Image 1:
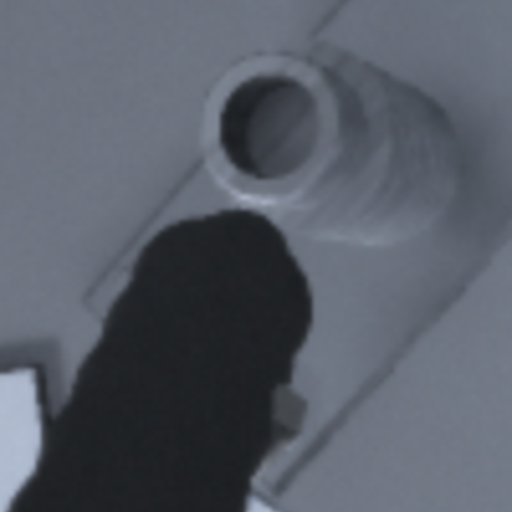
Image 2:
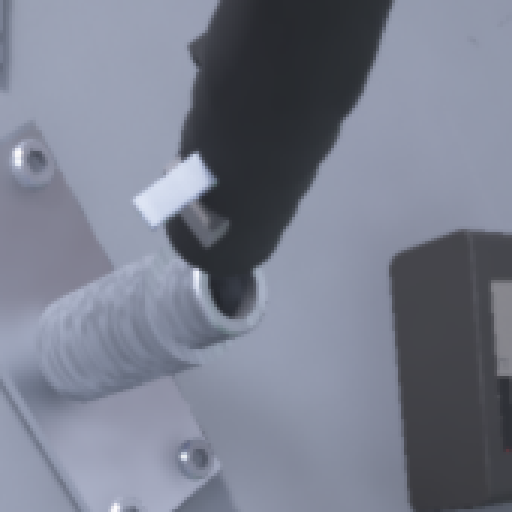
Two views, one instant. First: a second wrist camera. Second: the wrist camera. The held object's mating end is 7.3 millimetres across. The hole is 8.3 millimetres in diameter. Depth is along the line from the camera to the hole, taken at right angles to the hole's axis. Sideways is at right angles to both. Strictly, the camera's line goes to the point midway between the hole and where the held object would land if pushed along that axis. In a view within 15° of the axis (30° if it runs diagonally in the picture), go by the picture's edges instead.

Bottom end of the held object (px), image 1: (242, 250)
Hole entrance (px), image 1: (269, 126)
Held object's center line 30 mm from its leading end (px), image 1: (138, 491)
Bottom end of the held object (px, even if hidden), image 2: (213, 242)
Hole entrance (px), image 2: (233, 286)
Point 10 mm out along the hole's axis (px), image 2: (288, 264)
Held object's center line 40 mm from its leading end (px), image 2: (299, 26)
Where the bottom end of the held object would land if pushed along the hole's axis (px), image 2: (171, 262)
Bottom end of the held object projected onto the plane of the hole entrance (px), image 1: (274, 253)

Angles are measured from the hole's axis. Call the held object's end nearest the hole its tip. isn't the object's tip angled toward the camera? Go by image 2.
no

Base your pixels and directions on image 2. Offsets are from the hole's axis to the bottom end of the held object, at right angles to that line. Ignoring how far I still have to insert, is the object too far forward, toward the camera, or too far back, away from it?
It's too far forward.

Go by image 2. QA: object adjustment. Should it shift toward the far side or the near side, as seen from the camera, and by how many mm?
Far side, 8.1 mm

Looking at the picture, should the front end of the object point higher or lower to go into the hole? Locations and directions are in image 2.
higher

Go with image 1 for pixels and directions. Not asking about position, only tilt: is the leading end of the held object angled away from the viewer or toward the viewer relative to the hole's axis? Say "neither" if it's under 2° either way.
Away
